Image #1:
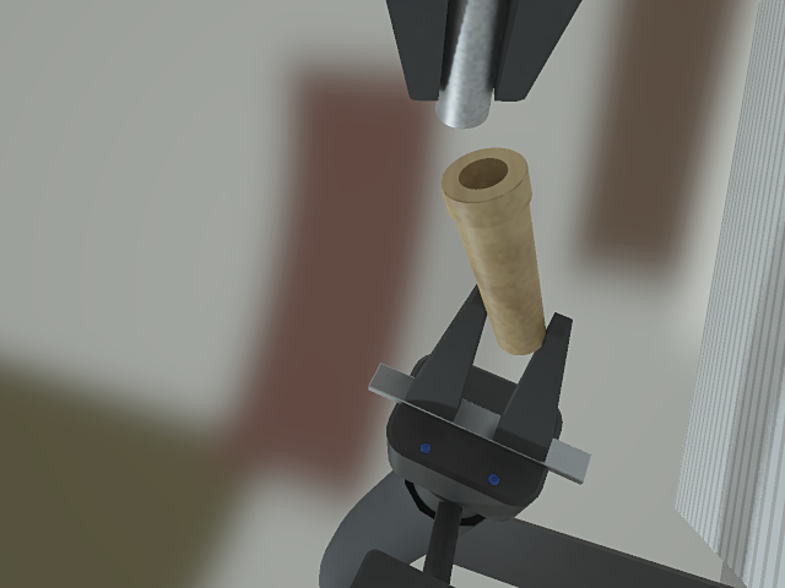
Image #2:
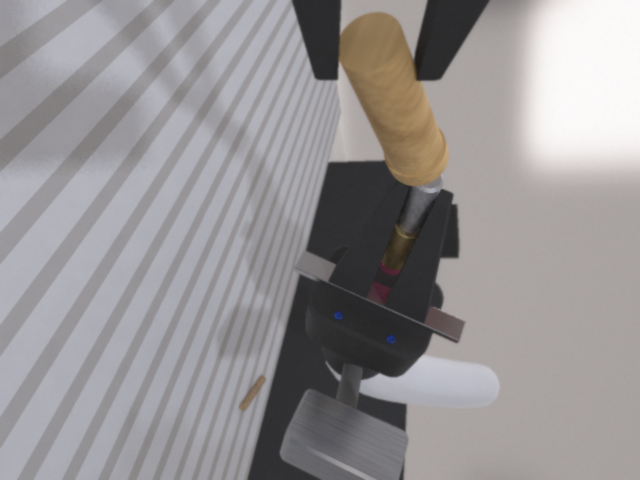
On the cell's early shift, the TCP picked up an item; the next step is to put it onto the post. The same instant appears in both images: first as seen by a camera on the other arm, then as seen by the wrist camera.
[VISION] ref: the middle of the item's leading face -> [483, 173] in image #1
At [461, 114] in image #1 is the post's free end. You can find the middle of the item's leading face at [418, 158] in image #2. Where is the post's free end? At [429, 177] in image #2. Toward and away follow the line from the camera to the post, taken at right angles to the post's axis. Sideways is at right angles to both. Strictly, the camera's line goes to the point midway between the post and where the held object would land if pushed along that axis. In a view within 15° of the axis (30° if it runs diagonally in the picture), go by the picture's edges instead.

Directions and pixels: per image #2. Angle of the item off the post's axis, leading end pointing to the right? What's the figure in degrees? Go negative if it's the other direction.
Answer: 17
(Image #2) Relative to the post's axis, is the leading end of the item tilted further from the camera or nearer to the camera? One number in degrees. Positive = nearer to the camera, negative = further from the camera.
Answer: -13
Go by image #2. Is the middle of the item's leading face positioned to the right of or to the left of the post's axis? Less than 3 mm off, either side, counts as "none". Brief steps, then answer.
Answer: Leading end at [418, 158], post at [429, 177]
Gap along the axis ≈ 15.2 mm
Pushed straight on, it lands at [410, 179]
Its miss has a component of 17.0 px to the left
Scale that way ≈ 2.63 px/mm
Offset = 17.0 / 2.63 = 6.5 mm
Answer: Left
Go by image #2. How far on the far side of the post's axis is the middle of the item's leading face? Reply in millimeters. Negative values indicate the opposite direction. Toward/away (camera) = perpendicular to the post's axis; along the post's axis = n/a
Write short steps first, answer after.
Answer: Image #2: leading end at [418, 158], post at [429, 177]
Image #1: leading end at [483, 173], post at [461, 114]
Let g be the gap along the axis, d the offset away from image #2's camera, and s the offset to the right in image #2
s ≈ -6.5 mm
In image #2 it looks 4.8 mm out along the axis: 0.52 g + 0.86 d + 0.03 s = 4.8
In image #1 it looks 12.9 mm out along the axis: 0.74 g - 0.67 d + 0.08 s = 12.9
Solving: g = 15.1 mm, d = -3.3 mm
Answer: -3.3
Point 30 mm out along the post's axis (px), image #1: [450, 200]
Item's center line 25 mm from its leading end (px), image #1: [500, 247]
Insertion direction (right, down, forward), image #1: [0.02, -0.50, -0.87]
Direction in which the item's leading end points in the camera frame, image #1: [-0.28, -0.66, -0.70]
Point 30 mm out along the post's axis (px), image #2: [449, 133]
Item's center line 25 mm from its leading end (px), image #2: [403, 124]
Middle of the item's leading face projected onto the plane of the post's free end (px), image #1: [492, 125]
